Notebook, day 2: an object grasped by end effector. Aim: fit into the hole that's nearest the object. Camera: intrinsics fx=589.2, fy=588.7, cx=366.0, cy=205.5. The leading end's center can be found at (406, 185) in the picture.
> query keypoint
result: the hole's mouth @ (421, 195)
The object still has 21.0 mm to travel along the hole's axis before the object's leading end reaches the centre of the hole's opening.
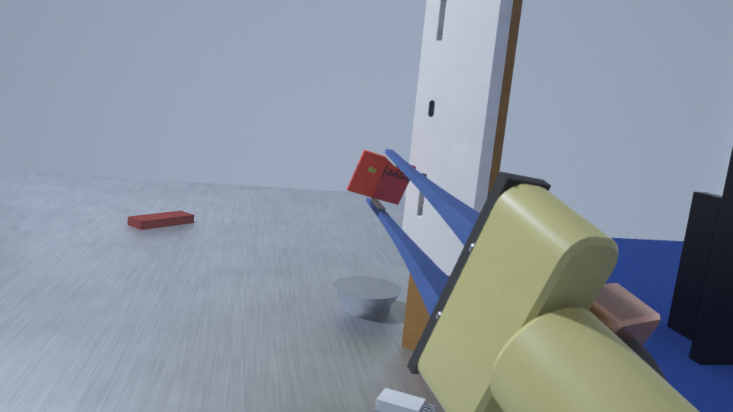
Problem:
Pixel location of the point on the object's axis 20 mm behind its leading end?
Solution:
(375, 176)
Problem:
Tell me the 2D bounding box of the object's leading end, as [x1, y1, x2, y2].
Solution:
[397, 165, 416, 205]
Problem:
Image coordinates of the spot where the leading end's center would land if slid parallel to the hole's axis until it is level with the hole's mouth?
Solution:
(426, 183)
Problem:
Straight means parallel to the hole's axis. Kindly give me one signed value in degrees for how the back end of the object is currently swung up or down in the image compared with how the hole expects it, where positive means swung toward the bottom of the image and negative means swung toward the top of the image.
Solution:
-21°
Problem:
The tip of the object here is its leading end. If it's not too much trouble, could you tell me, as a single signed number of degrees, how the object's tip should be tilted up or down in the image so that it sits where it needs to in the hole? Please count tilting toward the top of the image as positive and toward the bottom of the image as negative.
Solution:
+21°
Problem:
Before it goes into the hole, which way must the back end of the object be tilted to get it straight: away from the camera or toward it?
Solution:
The back end must be tilted 26° toward the camera.
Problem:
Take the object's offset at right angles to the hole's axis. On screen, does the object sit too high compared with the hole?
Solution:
Yes
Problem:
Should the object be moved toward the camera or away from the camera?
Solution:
away from the camera
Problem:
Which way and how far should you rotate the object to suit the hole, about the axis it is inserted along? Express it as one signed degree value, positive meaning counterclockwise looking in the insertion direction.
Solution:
+19°
